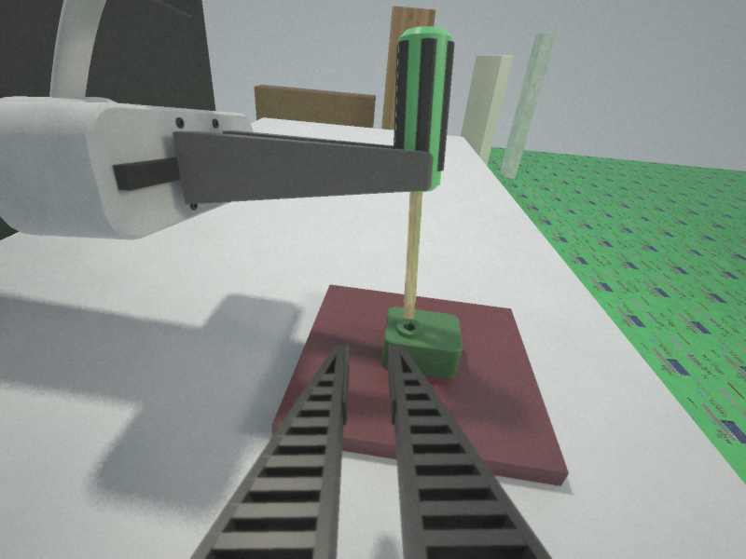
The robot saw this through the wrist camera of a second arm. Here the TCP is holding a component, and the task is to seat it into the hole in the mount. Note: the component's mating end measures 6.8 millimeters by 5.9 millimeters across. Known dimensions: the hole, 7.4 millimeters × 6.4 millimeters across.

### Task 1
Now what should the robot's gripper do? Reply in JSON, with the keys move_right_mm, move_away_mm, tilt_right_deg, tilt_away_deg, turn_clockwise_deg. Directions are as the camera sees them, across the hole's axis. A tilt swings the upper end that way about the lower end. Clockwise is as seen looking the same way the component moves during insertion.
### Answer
{"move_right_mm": 1.2, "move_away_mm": 0.4, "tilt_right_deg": 5, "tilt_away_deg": -8, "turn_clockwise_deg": 0}
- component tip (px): [408, 317]
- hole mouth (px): [409, 326]
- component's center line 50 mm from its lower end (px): [413, 236]
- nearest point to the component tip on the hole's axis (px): [410, 317]
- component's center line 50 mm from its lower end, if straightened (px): [421, 241]
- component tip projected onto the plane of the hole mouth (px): [407, 326]
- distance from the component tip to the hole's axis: 1 mm
